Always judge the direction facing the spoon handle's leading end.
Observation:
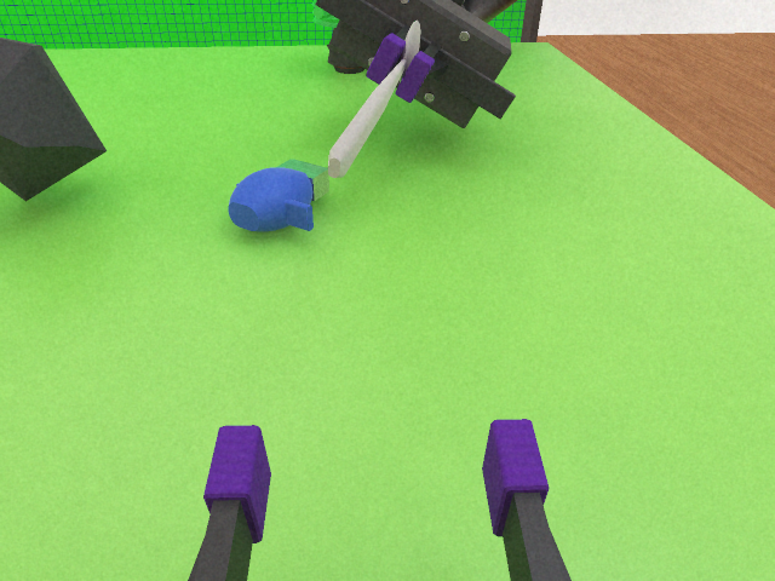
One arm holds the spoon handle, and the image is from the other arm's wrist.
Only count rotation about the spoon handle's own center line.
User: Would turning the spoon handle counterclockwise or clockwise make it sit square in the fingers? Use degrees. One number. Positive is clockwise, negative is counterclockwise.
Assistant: 19.0
